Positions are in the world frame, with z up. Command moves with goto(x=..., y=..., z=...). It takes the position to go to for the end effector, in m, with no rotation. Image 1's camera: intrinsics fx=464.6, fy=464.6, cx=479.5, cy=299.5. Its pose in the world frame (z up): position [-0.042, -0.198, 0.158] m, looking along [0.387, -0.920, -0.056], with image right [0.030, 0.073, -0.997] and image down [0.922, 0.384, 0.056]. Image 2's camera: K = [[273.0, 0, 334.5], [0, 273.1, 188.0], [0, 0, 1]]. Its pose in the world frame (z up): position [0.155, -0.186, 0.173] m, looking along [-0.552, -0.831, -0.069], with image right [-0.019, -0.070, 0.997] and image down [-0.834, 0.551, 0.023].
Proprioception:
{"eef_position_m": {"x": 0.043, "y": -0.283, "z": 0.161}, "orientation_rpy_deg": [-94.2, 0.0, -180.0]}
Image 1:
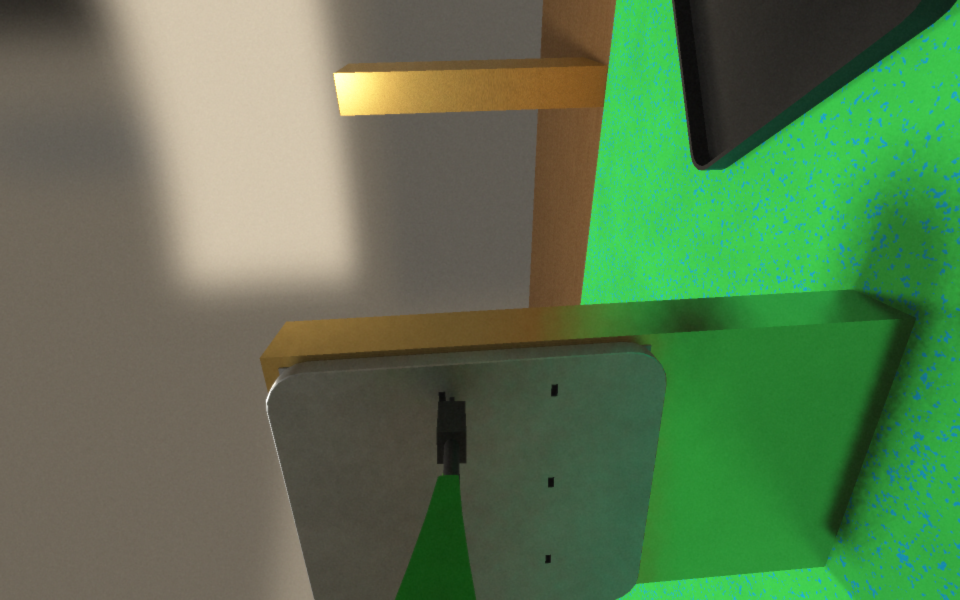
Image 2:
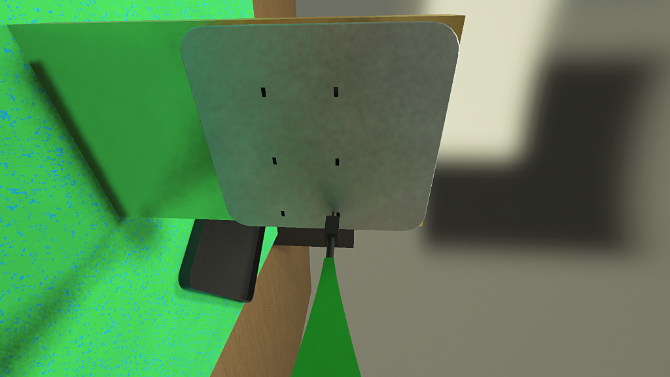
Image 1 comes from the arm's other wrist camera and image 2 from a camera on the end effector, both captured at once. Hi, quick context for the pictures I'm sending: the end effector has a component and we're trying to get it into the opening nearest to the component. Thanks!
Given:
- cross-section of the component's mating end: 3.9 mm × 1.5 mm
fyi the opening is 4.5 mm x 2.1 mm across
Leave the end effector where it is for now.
goto(x=0.043, y=-0.283, z=0.161)
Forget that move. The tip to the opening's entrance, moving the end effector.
goto(x=0.042, y=-0.283, z=0.164)
